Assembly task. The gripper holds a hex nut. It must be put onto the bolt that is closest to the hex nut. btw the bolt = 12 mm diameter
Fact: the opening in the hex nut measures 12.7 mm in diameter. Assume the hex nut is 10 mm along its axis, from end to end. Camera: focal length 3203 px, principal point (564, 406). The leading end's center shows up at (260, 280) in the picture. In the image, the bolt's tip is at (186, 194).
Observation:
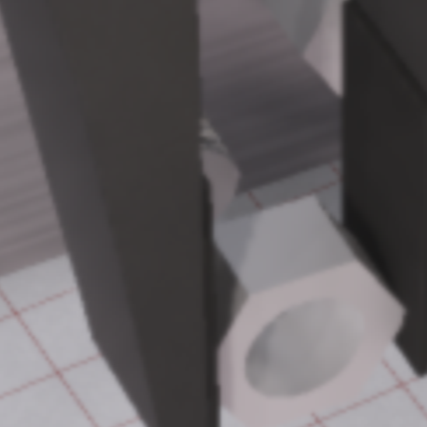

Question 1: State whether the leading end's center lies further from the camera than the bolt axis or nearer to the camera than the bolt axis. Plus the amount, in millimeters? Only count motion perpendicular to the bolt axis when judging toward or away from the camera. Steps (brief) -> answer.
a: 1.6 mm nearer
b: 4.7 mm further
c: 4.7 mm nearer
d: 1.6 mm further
Leading end at (260, 280), bolt at (186, 194)
Gap along the axis ≈ 10.5 mm
Pushed straight on, it lands at (216, 213)
Its miss has a component of 32.1 px further from the camera
Scale that way ≈ 6.79 px/mm
Offset = 32.1 / 6.79 = 4.7 mm
So: b
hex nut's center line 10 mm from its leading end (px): (303, 347)
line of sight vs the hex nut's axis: 50°
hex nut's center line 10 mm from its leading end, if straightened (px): (304, 347)
